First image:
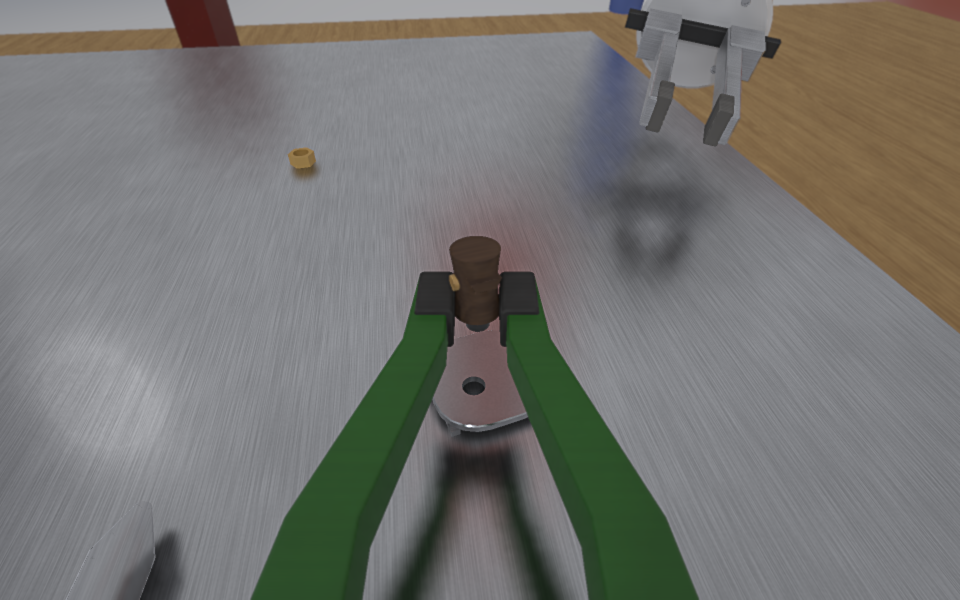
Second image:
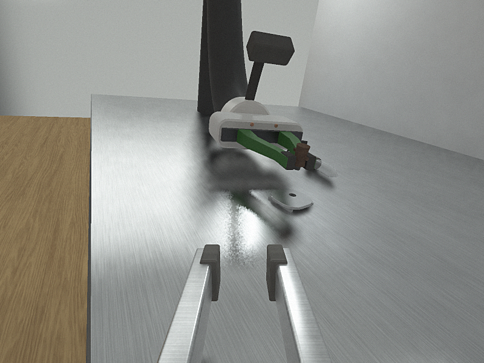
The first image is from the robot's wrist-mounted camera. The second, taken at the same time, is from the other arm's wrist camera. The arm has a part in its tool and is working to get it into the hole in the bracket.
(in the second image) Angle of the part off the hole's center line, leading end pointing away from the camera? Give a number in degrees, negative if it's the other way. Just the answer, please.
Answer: 4

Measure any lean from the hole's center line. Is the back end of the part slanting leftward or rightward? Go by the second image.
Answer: It slants rightward.

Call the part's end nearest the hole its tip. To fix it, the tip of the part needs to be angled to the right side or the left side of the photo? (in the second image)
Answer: It needs to be angled to the right side.
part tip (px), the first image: (477, 324)
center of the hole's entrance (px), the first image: (473, 385)
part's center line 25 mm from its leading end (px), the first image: (475, 250)
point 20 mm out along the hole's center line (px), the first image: (473, 344)
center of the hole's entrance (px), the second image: (292, 194)
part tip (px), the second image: (296, 169)
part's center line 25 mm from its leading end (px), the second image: (303, 146)
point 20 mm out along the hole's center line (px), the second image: (296, 177)
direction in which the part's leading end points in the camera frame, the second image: [-0.17, 0.87, 0.47]
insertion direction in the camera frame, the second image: [-0.12, 0.91, 0.40]
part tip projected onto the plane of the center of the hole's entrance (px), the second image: (291, 194)
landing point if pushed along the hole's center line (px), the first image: (478, 387)
